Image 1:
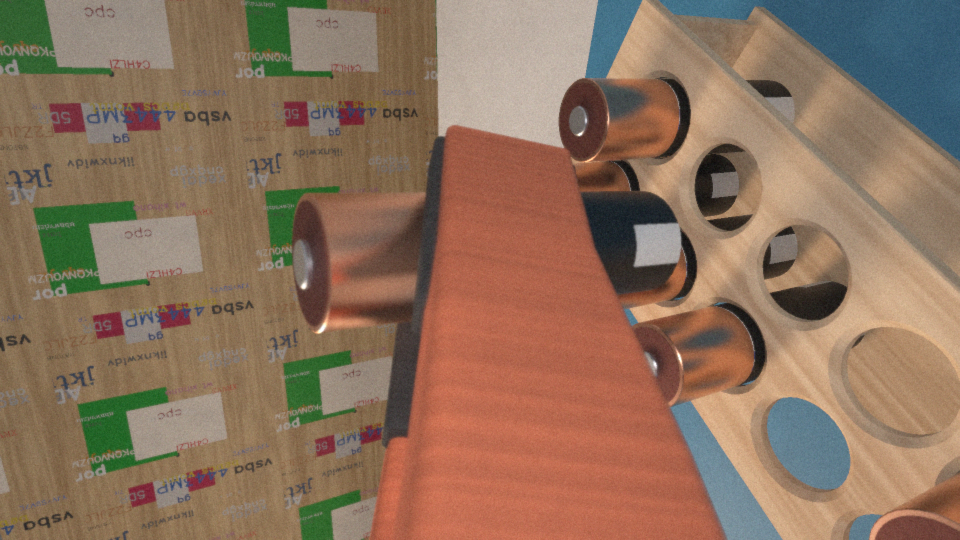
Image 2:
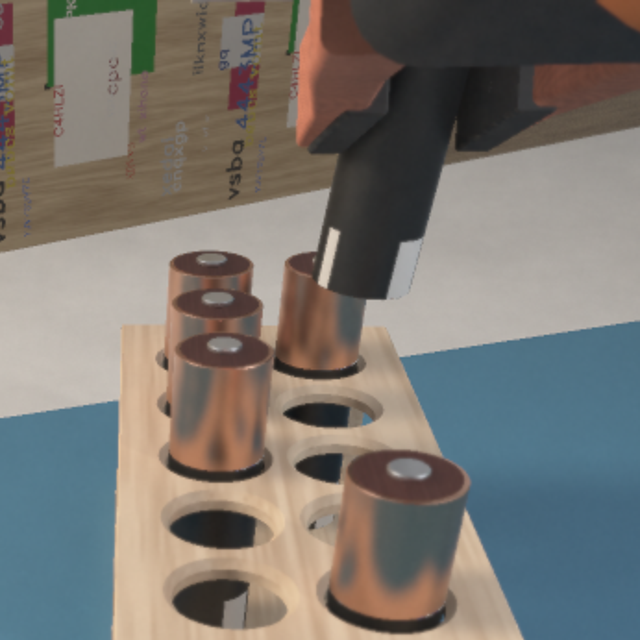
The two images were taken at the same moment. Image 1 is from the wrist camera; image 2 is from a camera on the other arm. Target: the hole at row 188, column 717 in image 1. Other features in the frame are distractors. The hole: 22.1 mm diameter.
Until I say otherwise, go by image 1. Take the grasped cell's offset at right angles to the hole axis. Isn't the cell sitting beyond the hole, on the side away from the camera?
No

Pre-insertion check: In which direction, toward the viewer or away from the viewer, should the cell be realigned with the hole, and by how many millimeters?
Away from the viewer, 9.1 mm

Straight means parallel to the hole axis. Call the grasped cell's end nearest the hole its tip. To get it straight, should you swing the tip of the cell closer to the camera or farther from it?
closer

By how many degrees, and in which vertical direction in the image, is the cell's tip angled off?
4° down

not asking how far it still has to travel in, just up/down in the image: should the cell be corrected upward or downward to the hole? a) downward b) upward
b

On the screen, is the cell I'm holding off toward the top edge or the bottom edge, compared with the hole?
bottom
